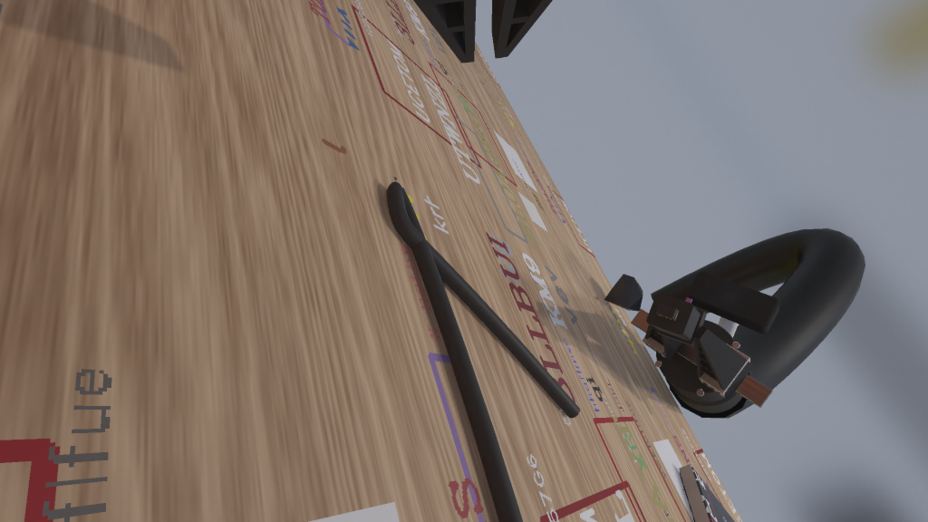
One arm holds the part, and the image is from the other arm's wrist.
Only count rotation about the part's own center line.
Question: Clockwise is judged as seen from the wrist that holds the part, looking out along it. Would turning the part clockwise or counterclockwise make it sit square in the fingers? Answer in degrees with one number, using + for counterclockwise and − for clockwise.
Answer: 13
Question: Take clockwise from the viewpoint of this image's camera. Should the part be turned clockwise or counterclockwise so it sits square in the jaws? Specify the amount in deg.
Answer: Clockwise, 13 degrees
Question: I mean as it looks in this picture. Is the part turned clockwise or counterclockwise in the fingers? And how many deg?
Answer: Counterclockwise, 13 degrees
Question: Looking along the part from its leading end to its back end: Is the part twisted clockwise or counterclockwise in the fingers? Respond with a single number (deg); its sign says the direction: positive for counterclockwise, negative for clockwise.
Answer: 13
